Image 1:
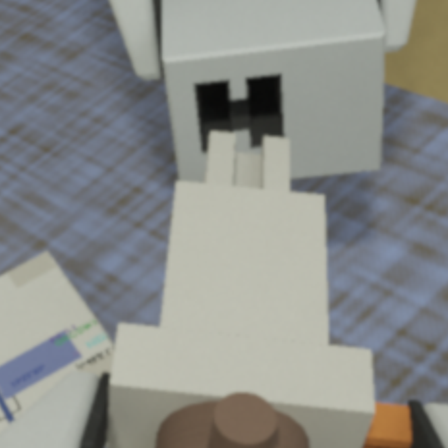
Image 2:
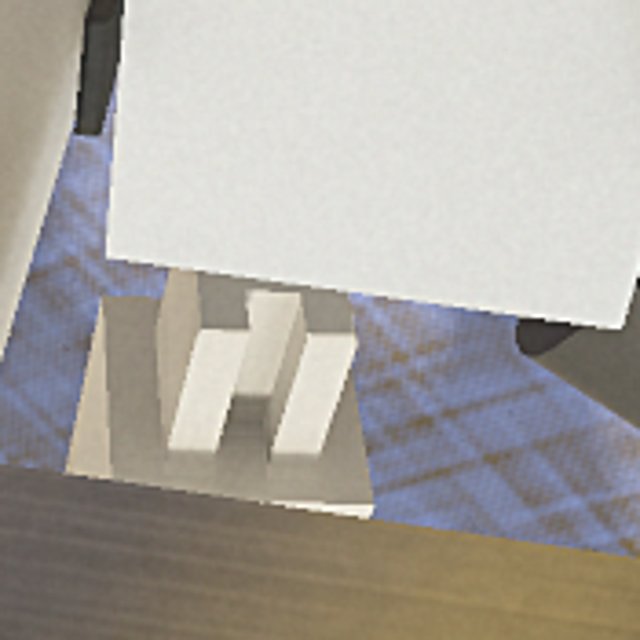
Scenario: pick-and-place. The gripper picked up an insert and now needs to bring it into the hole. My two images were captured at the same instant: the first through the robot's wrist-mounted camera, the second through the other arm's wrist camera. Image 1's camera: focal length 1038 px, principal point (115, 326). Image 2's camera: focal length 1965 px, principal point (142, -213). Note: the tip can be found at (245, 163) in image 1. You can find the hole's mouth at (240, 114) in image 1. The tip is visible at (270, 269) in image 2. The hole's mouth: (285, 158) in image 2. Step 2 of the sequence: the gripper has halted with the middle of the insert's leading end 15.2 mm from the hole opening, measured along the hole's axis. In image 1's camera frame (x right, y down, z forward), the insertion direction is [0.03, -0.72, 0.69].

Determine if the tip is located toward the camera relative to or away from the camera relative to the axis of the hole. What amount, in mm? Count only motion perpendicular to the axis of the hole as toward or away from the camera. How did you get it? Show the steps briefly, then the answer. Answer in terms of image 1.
Image 1: tip at (245, 163), hole at (240, 114)
Image 2: tip at (270, 269), hole at (285, 158)
Let g be the gap along the axis, d the offset away from image 1's camera, and s the offset to the right in image 1
s ≈ 0.1 mm
In image 1 it looks 9.2 mm out along the axis: 0.57 g + 0.82 d = 9.2
In image 2 it looks 10.2 mm out along the axis: 0.7 g - 0.71 d - 0.02 s = 10.2
Solving: g = 15.2 mm, d = 0.6 mm
=> Away, 0.6 mm
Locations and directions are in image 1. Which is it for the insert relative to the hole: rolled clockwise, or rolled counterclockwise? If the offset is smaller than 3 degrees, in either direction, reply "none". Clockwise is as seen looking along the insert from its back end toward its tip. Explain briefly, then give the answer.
Across its tip, its midline runs from (208, 160) to (281, 167)
Matched to the hole, that would run from (208, 165) to (282, 161)
So it's rolled about 11° clockwise
=> Clockwise
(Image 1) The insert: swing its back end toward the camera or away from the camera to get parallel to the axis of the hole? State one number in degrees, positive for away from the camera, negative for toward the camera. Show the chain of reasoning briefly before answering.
Tip at (245, 163)
50 mm back along its center line: (235, 367)
If it were straight, that would be at (262, 358)
The difference has a component of 7.6 px away from the camera
At about 4.17 px/mm, that's 7.6 / 4.17 = 1.8 mm
Its back end leans asin(1.8 / 50) = 2° that way, so its tip points toward the camera
=> -2
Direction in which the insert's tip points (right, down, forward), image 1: [0.11, -0.75, 0.65]
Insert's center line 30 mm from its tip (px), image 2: (216, 454)
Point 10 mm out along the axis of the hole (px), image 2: (273, 235)
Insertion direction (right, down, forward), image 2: [0.06, -0.82, -0.58]
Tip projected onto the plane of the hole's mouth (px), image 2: (287, 153)
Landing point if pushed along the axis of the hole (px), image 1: (241, 117)
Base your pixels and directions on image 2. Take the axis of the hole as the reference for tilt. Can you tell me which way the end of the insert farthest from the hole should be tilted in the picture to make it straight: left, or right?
Right
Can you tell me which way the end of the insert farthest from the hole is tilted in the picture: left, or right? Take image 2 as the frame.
Left
